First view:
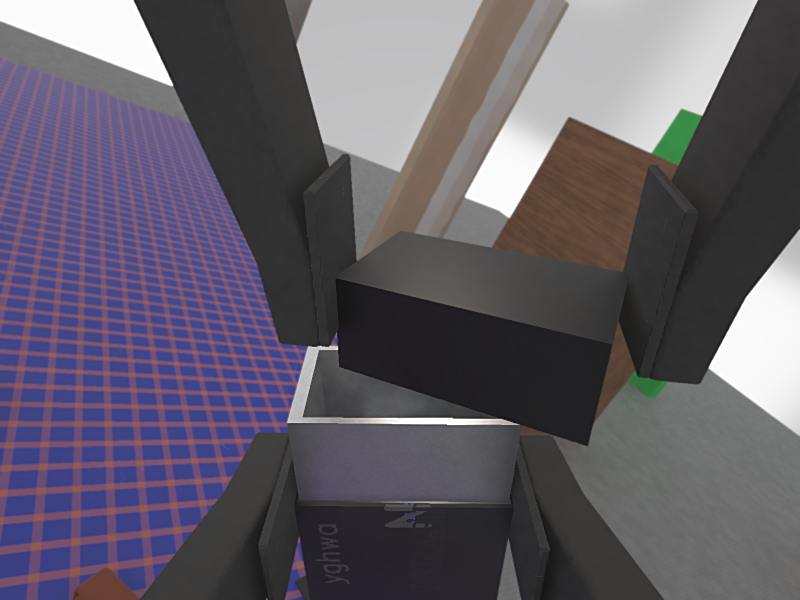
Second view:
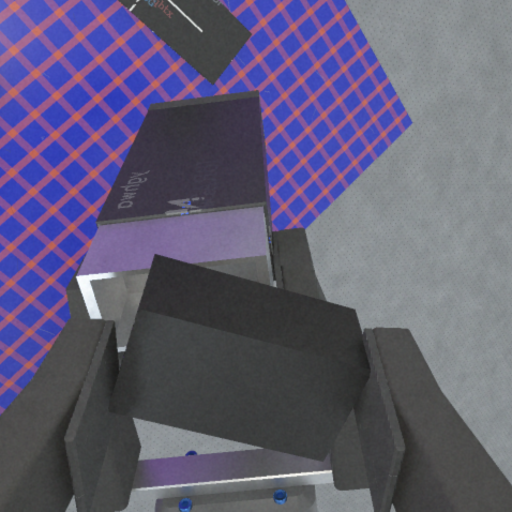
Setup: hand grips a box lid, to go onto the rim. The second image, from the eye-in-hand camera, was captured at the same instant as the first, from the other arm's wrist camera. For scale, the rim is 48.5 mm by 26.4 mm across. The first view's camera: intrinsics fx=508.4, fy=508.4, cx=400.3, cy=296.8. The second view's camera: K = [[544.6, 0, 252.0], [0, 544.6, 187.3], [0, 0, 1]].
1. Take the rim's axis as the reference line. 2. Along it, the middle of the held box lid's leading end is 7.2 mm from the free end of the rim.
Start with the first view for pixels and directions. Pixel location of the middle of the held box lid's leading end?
(475, 364)

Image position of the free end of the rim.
(404, 381)

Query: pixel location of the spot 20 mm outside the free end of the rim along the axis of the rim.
(405, 307)

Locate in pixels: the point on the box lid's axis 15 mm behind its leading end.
(481, 304)

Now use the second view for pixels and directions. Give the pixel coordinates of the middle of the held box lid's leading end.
(239, 327)

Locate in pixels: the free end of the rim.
(180, 306)

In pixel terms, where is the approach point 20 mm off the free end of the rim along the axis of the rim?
(171, 363)

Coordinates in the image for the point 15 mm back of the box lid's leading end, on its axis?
(238, 369)

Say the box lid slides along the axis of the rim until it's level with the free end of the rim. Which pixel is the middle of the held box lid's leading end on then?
(239, 308)

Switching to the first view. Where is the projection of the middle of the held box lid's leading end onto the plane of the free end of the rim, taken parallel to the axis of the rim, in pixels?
(472, 390)

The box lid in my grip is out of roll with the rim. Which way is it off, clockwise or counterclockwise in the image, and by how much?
Clockwise, by 26°.

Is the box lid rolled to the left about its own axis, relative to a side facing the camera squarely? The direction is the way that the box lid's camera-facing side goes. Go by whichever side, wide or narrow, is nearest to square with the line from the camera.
Yes

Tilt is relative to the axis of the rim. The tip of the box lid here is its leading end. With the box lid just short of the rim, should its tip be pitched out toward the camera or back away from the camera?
Back away from the camera

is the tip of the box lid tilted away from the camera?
no

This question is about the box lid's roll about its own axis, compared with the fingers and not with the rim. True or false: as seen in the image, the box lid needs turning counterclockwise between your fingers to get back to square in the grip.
True

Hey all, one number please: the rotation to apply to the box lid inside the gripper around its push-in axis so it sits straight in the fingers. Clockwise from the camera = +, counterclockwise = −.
-16°

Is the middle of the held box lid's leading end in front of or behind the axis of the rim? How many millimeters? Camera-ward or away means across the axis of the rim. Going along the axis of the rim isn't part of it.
1.4 mm in front

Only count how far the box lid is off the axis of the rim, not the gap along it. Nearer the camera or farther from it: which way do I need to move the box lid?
Farther from it.

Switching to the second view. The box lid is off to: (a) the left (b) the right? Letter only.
b

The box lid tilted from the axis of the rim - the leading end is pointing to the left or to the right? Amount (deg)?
0°

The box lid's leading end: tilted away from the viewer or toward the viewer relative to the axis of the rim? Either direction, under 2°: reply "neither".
Away

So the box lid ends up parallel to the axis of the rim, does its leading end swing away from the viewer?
No
